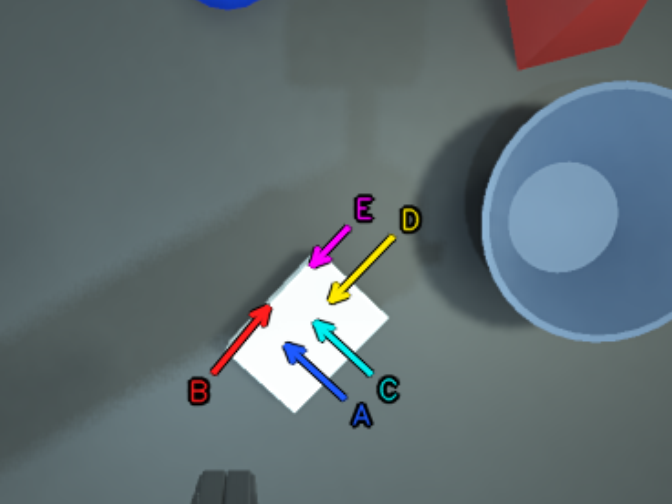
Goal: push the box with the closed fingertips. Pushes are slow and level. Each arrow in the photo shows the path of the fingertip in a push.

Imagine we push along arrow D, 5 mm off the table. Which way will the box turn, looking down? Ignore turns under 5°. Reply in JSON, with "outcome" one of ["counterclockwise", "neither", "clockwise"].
{"outcome": "neither"}
